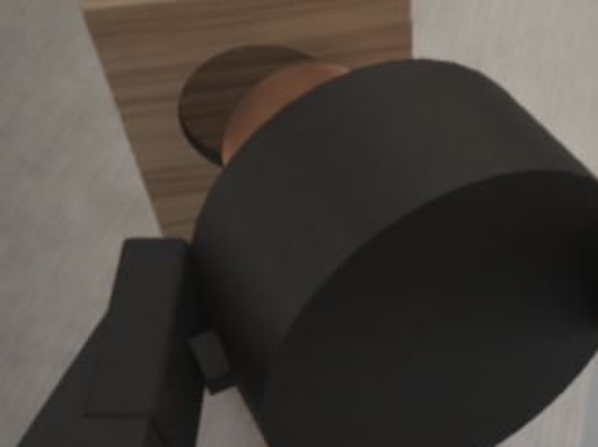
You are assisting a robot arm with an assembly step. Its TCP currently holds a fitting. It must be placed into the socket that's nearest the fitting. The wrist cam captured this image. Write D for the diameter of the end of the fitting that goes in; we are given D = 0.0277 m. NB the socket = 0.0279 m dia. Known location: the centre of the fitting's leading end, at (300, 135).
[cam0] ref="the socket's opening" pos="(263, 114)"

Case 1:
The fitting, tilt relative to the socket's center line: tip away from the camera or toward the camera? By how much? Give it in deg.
away, 6°

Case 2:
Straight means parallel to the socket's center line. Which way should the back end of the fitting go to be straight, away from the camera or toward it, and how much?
Away from the camera, 6 degrees.

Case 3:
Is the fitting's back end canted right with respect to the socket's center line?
yes

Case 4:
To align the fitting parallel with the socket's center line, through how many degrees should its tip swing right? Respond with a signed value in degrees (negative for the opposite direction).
18

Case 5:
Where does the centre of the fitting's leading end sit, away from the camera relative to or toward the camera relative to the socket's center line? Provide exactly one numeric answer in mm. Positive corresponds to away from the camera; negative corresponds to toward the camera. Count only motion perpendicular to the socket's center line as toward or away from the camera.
0.2
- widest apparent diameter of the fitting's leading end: 158 px
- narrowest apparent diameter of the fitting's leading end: 125 px
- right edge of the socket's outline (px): (345, 105)
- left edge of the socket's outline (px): (179, 123)
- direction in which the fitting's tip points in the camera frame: [-0.49, -0.66, 0.57]
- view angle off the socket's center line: 40°
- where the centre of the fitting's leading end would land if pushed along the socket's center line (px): (296, 111)
